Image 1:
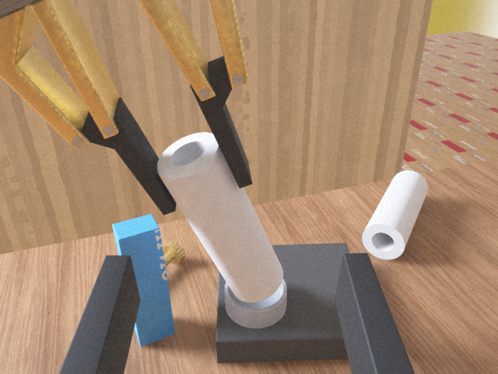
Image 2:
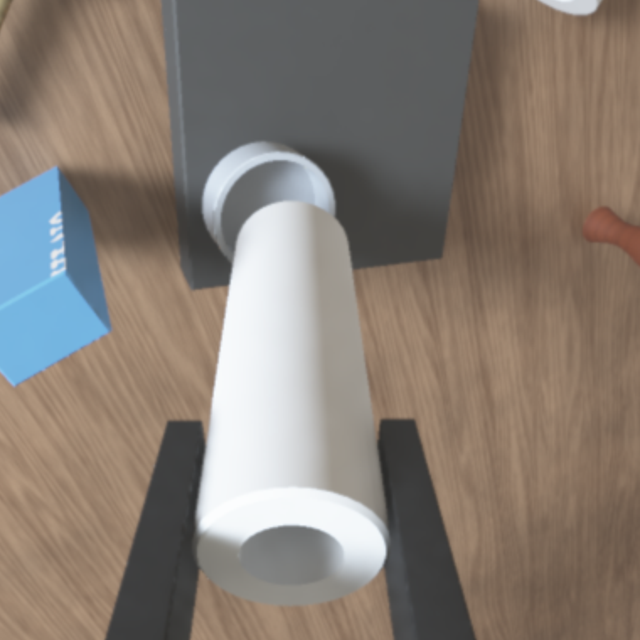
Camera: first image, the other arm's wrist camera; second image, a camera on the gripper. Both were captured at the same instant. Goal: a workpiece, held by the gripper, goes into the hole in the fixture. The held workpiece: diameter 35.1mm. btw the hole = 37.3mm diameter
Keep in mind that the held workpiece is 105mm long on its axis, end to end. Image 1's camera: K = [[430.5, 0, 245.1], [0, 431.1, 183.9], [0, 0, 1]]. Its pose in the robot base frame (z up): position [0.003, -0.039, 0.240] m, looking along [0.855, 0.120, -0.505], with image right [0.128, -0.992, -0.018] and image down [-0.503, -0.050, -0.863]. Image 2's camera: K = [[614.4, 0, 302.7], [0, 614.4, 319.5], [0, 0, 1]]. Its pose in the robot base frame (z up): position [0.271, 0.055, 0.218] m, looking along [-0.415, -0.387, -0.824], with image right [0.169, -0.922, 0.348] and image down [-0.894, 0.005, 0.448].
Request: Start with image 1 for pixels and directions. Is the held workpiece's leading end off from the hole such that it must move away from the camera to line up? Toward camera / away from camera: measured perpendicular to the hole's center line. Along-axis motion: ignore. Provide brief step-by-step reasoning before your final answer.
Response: Image 1: leading end at (256, 278), hole at (255, 287)
Image 2: leading end at (292, 252), hole at (276, 217)
Let g be the gap along the axis, d the offset away from image 1's camera, and s the offset to the right in image 1
s ≈ 0.9 mm
In image 1 it looks 5.6 mm out along the axis: 0.72 g + 0.69 d = 5.6
In image 2 it looks 11.1 mm out along the axis: 0.44 g - 0.63 d + 0.64 s = 11.1
Solving: g = 14.2 mm, d = -6.8 mm
=> Yes
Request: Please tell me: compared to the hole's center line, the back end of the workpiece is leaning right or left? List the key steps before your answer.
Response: Leading end at (256, 278)
50 mm back along its center line: (228, 227)
If it were straight, that would be at (256, 213)
The difference has a component of 27.9 px left
At about 1.74 px/mm, that's 27.9 / 1.74 = 16.0 mm
Its back end leans asin(16.0 / 50) = 19° that way, so its leading end points right
=> Left
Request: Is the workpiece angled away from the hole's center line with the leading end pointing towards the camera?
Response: No
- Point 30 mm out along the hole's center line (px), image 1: (255, 252)
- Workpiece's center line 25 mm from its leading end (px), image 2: (292, 297)
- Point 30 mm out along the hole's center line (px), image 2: (309, 249)
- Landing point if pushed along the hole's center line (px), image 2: (277, 237)
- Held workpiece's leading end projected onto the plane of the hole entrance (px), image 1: (257, 295)
